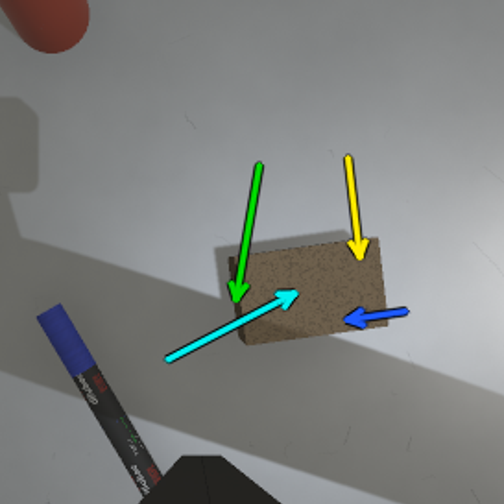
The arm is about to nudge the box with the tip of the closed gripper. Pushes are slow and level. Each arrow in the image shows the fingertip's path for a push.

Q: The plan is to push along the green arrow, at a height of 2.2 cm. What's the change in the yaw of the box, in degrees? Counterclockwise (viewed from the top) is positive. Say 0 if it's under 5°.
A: 33

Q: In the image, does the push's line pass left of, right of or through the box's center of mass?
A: Left of it

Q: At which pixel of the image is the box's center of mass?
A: (304, 289)

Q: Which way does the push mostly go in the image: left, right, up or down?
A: down

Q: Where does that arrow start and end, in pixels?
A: From (259, 165) to (236, 299)
